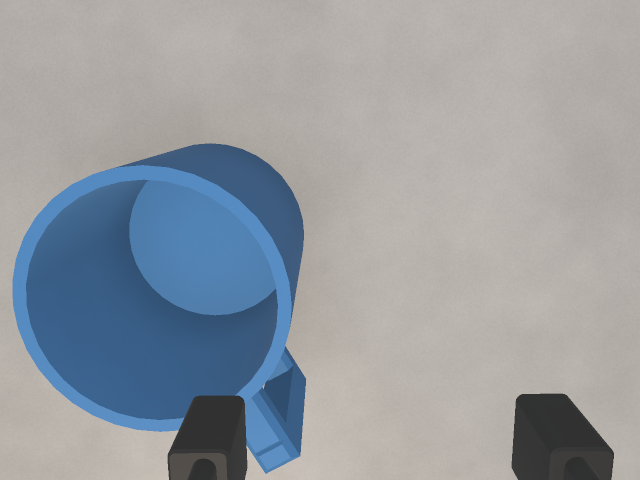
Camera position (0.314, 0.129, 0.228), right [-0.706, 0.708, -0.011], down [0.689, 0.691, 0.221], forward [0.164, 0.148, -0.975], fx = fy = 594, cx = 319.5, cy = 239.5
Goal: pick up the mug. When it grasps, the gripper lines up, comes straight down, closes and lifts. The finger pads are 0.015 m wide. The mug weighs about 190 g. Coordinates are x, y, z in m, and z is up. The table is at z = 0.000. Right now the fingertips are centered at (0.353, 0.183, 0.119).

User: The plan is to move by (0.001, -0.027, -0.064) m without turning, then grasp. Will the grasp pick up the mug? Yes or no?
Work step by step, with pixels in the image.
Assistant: Open fingertips: (207, 265) and (385, 263)
Their height above the table: 0.054 m
Way in: clear.
The fingers overlap it by 0.030 m from their tips.
Width at the pads: 0.004 m
Once gripped, the pads press on it head-on.
Weight: about 190 g
Center of mass: (203, 273), 0.031 m horizontally from the middle of where it's gripped
The pads can hold that.
Answer: Yes

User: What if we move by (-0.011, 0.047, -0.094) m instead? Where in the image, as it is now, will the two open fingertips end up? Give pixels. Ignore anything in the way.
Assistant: (394, 358) and (542, 357)
